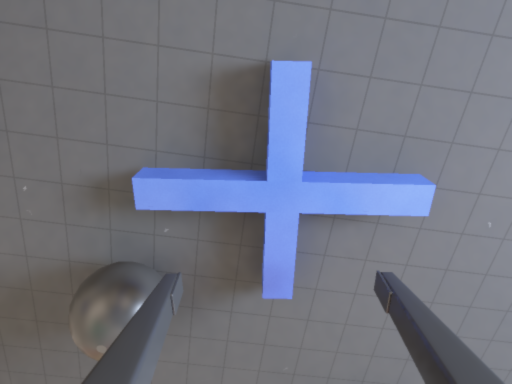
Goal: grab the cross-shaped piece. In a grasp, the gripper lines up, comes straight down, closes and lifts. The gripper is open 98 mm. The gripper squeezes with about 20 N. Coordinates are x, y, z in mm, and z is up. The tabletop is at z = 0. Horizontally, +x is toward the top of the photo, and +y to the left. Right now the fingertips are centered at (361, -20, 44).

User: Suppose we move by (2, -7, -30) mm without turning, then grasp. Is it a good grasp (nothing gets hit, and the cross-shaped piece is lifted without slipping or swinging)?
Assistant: Yes.

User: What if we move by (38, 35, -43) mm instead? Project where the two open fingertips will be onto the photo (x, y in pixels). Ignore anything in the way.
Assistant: (133, 182) and (299, 180)

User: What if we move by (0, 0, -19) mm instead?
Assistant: (189, 259) and (363, 258)

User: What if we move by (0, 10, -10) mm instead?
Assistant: (168, 269) and (350, 267)

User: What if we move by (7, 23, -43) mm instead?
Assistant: (160, 228) and (316, 227)
